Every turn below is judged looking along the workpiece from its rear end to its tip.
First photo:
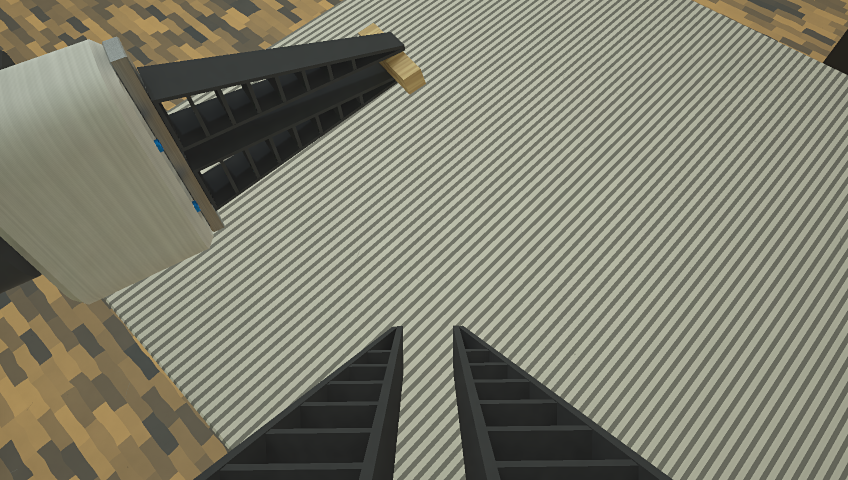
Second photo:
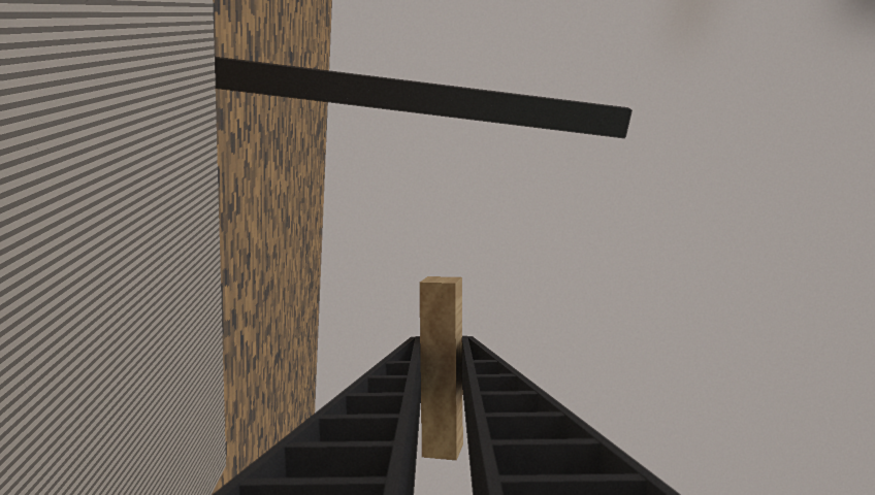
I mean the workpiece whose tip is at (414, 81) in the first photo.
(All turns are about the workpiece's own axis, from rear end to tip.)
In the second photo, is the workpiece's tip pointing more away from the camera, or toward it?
Away

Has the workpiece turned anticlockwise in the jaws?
No
